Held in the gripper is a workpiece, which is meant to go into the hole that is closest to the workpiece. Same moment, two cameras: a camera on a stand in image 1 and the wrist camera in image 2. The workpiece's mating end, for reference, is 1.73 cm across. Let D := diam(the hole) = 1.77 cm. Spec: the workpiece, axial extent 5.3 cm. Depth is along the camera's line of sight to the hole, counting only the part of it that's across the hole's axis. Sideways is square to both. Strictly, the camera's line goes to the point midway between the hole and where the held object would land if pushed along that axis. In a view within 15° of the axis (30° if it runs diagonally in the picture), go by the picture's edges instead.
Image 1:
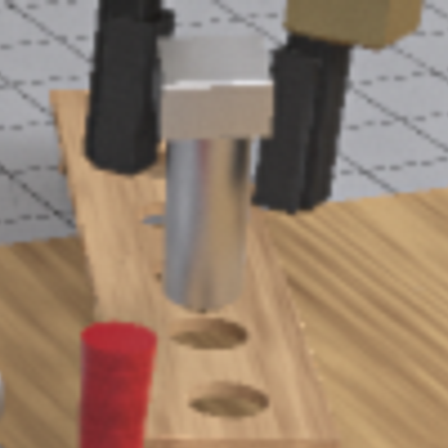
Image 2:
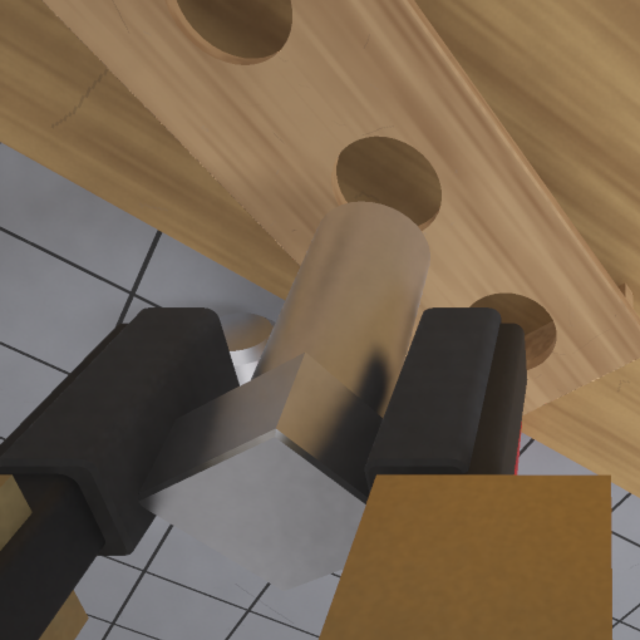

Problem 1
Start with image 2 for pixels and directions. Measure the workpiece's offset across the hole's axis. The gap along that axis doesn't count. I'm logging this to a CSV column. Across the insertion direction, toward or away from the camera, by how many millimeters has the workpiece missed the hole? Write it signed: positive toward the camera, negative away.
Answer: -3.9

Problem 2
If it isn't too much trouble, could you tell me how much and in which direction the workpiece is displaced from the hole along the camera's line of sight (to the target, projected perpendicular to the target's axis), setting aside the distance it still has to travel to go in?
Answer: 3.9 mm away from the camera

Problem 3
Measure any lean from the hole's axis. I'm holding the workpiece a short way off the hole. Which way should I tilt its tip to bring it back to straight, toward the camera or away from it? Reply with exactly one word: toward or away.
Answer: away

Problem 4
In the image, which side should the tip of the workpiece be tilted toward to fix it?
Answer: Right

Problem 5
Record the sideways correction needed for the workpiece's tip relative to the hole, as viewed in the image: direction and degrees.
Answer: Right, 3.4°

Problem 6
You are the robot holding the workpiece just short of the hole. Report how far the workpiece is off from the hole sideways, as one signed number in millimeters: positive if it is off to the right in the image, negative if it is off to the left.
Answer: +2.0 mm

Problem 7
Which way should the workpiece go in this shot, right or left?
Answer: It should go left.

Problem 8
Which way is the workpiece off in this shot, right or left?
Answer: It's off to the right.
